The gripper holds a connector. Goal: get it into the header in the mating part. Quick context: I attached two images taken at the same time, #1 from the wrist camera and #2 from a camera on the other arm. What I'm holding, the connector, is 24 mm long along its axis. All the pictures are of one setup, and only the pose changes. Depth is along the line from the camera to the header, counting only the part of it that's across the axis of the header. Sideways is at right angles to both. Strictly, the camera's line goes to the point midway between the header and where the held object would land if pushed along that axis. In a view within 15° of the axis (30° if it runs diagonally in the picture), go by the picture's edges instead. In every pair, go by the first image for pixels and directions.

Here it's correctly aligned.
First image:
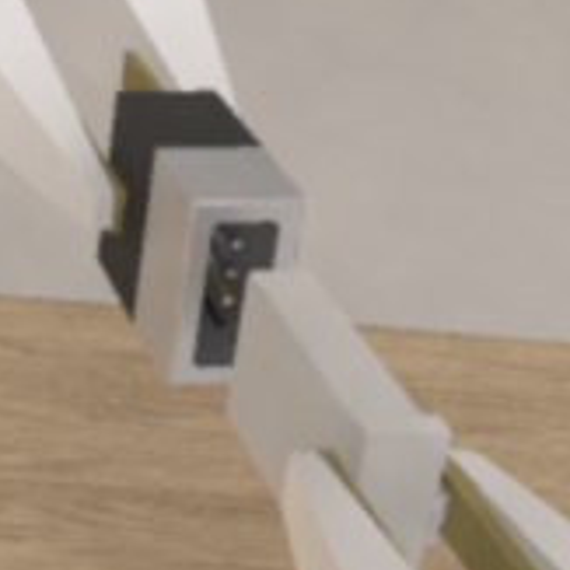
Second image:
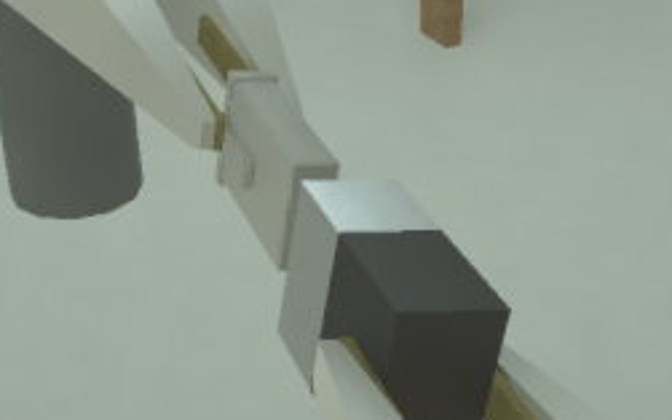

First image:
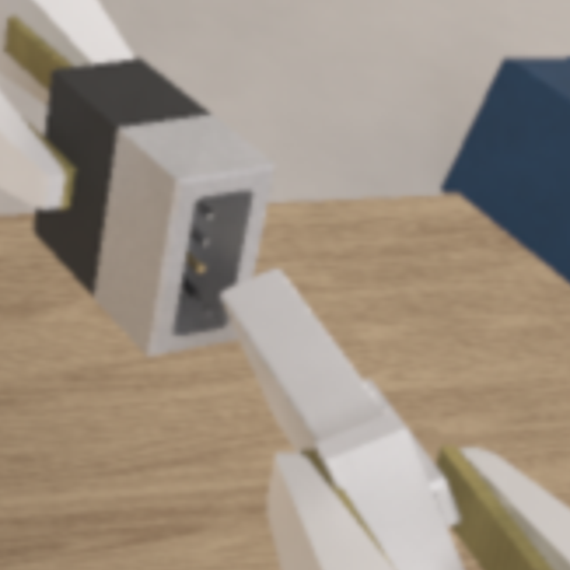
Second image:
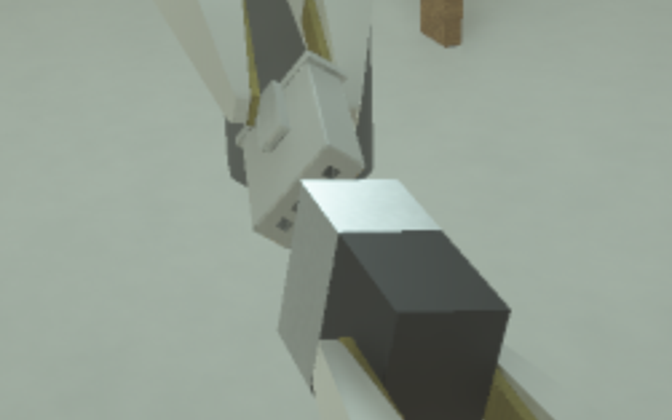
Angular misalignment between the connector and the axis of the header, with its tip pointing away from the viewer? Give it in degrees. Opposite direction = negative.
12
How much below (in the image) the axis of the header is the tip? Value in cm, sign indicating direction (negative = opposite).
0.12
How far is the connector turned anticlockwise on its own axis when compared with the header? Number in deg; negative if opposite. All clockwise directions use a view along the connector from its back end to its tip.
27
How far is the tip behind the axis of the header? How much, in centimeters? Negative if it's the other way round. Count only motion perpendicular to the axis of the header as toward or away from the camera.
-0.10

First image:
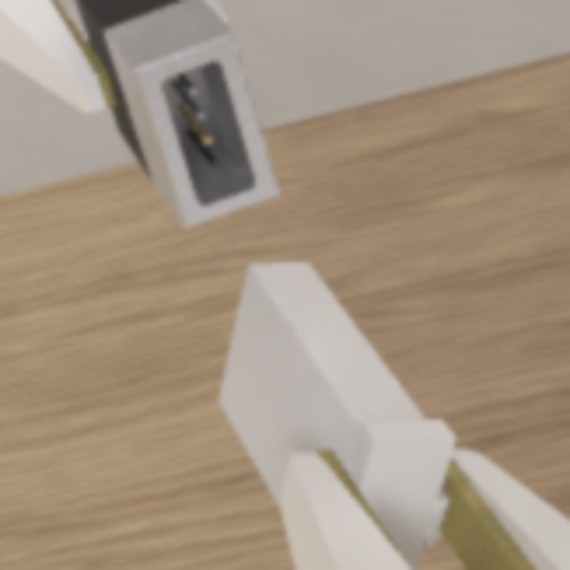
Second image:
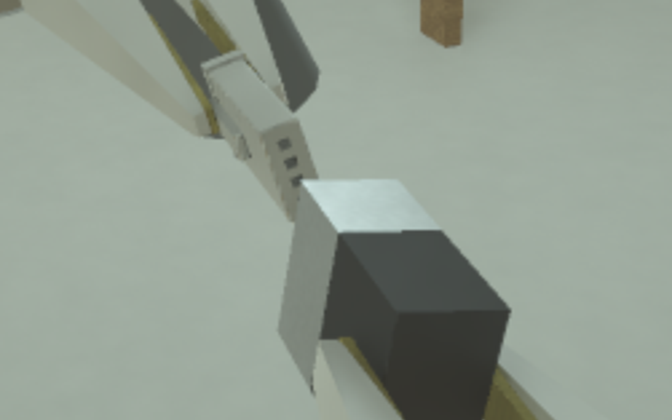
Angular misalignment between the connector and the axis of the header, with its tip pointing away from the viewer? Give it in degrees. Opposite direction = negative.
-3
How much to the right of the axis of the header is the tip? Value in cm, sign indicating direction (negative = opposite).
-0.67
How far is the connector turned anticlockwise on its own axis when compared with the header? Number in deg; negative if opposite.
-23
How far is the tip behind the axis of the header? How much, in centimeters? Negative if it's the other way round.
0.28

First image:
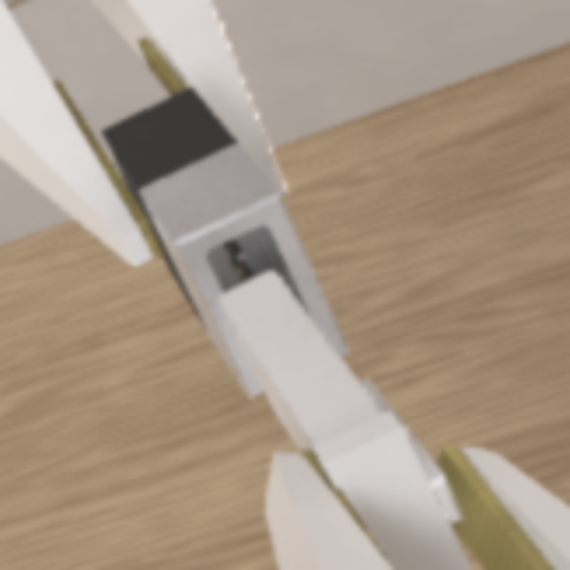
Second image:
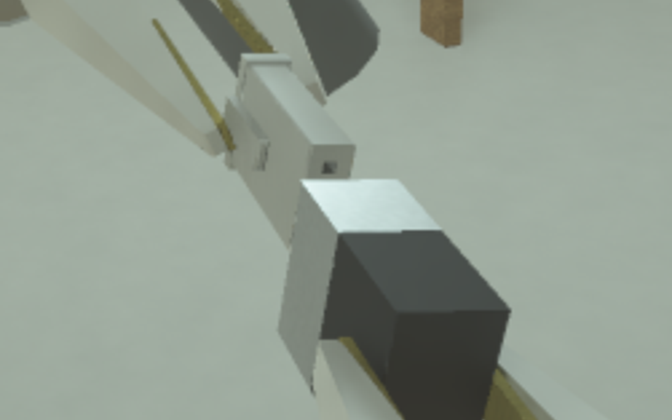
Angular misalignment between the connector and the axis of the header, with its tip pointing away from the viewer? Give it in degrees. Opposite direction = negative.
0
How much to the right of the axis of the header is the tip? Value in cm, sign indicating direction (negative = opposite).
-0.14
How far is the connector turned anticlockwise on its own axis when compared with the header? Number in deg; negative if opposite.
2
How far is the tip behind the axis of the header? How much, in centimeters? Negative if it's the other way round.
-0.21
